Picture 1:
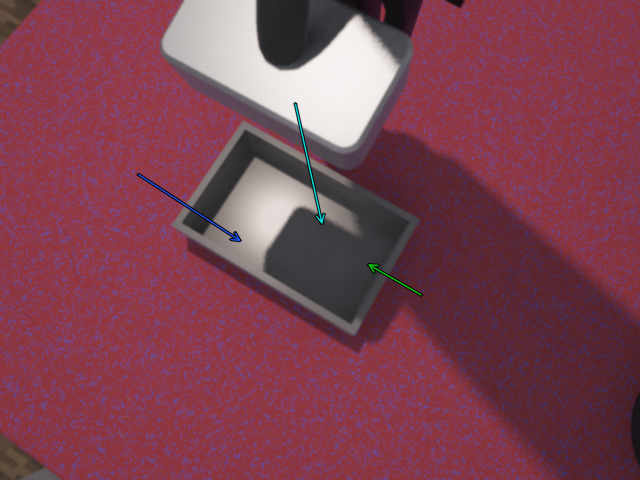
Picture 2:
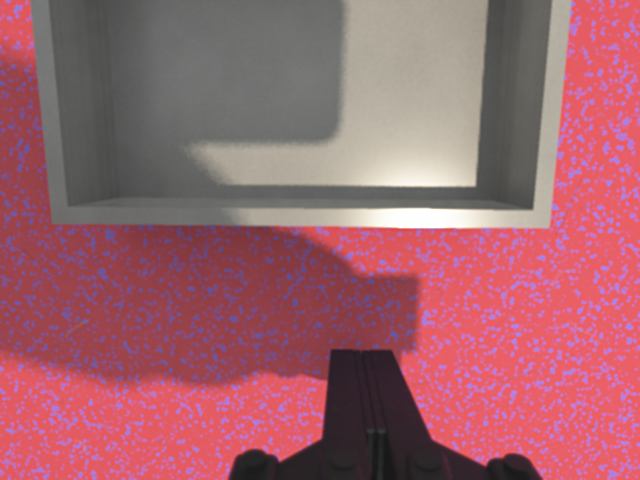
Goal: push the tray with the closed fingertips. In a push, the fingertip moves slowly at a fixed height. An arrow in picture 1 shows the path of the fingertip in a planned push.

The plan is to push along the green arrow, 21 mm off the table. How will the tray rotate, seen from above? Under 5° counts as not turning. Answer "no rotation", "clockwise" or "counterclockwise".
no rotation
